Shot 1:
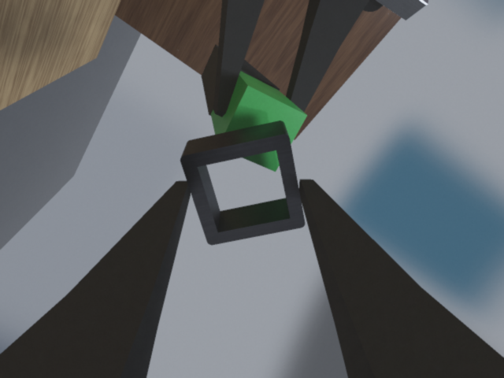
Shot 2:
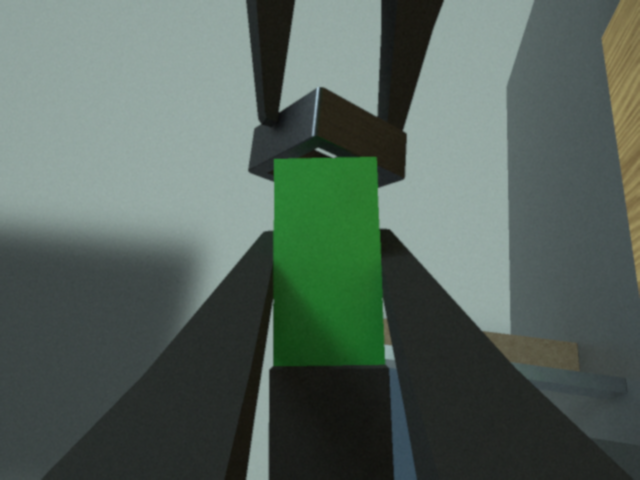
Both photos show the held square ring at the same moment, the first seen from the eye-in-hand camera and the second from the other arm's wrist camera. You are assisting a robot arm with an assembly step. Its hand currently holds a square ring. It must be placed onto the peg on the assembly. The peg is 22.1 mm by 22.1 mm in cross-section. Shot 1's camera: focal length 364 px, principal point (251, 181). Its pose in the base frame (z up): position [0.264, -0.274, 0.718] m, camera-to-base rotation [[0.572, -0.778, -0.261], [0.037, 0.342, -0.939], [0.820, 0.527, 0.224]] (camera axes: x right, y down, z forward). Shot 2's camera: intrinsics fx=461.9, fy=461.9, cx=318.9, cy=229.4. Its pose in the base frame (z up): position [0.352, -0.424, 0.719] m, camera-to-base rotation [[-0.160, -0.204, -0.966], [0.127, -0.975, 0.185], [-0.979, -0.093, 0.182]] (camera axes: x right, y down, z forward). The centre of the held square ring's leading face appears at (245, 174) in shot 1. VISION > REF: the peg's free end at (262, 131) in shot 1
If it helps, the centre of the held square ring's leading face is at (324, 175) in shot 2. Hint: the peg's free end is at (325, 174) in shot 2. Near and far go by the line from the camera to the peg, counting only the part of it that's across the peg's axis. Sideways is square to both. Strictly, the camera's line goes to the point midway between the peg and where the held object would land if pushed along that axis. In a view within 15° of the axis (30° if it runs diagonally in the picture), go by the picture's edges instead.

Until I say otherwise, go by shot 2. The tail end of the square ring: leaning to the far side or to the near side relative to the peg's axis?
far side
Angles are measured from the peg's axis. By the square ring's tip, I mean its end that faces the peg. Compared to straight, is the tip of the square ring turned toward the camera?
Yes
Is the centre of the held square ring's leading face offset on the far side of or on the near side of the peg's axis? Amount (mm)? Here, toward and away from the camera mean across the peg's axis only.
15 mm to the far side
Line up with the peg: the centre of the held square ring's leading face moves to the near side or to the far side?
near side
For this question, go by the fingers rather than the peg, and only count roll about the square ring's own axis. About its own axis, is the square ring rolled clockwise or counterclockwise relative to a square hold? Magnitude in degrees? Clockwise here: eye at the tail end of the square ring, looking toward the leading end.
12° counterclockwise
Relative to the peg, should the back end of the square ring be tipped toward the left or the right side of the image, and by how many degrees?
Toward the left side, 6 degrees
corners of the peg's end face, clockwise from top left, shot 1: (248, 85), (307, 115), (275, 172), (217, 147)
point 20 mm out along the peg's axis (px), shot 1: (275, 152)
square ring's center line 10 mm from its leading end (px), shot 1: (245, 188)
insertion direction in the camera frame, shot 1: [-0.15, -0.41, 0.90]
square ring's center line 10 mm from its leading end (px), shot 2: (327, 142)
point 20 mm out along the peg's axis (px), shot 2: (324, 97)
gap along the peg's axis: 5 mm
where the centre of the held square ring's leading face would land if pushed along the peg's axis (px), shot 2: (325, 192)
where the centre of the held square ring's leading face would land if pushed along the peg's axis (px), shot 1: (243, 169)
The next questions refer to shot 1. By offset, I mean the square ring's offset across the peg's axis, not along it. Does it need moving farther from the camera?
No.
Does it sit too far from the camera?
Yes.
